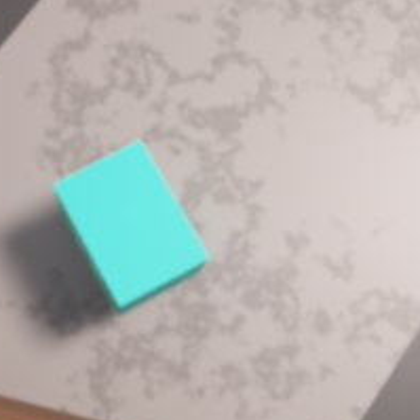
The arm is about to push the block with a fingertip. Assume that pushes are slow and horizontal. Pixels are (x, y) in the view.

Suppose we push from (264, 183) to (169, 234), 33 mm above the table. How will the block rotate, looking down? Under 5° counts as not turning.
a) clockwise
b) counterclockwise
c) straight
a

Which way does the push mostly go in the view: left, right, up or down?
left
